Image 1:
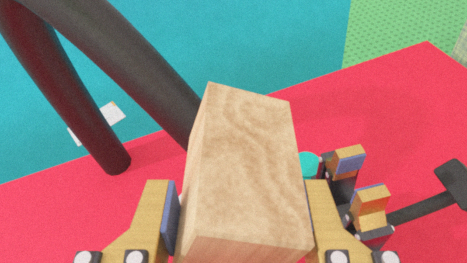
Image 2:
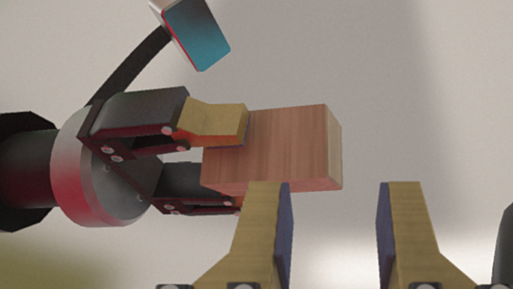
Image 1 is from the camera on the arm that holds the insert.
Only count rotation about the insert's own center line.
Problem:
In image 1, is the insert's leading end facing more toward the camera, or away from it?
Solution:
Away

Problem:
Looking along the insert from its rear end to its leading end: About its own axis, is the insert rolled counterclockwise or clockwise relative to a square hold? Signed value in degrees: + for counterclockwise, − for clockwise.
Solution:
-18.4

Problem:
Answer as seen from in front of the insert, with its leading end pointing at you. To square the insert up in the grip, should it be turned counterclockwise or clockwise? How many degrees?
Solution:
Clockwise, 18.4 degrees

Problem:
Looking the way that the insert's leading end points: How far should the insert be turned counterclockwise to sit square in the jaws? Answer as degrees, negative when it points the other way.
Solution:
18.4

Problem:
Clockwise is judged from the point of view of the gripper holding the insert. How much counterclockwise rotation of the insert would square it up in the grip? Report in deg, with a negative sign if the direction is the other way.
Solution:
18.4
